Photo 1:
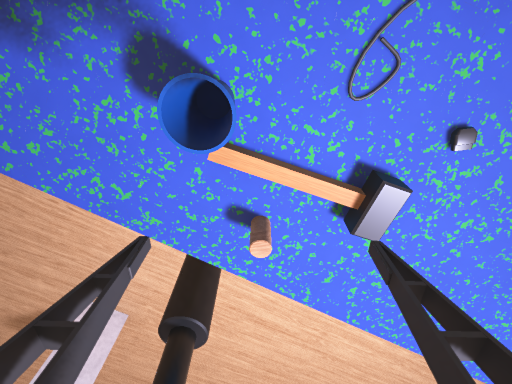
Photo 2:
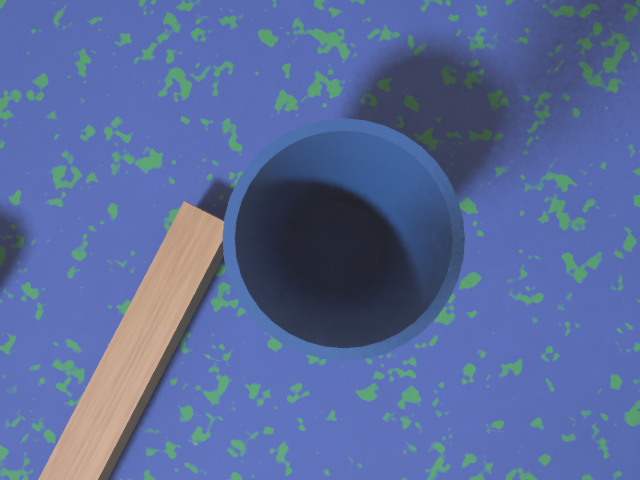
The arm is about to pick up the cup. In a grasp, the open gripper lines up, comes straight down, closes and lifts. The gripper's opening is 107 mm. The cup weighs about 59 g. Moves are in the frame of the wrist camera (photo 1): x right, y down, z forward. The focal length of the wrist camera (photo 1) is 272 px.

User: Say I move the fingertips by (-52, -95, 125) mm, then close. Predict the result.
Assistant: It's held firmly, and lifts cleanly.

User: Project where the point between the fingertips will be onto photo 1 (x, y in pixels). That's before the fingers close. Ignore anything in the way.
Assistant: (202, 119)
